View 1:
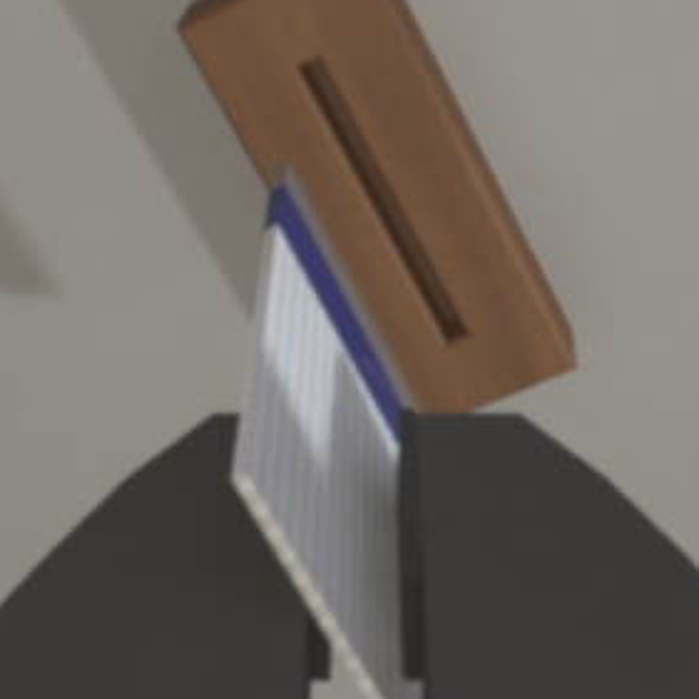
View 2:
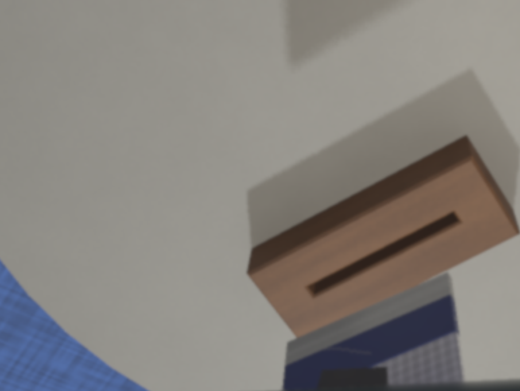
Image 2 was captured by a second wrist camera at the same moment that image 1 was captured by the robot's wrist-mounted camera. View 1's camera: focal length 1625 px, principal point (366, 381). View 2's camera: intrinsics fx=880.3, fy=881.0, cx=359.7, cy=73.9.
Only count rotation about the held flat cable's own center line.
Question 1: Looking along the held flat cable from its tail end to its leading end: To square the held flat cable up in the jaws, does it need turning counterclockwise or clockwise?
Clockwise
